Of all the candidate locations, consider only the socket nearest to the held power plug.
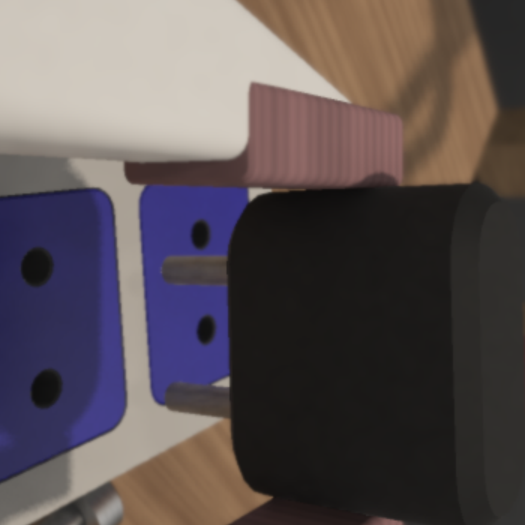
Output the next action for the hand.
Roll the held power plug 5° counterclockwise, as seen from its rear end. Move the held power plug 1 mm down in the image and 8 mm toward the camera. Then slide it straight in.

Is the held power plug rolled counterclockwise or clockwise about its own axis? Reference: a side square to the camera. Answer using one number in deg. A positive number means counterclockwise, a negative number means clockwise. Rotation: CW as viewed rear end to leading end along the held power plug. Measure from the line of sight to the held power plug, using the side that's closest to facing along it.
+11

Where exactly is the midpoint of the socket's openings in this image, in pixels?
(42, 328)

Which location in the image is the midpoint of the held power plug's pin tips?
(170, 332)

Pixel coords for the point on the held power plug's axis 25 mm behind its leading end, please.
(311, 342)

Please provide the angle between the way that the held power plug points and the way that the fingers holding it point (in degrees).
89

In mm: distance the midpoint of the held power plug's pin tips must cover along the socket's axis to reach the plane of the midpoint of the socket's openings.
18 mm

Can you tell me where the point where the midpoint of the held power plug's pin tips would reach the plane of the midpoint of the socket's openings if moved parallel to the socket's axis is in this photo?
(83, 323)

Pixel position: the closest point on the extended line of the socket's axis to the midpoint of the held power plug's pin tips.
(131, 338)
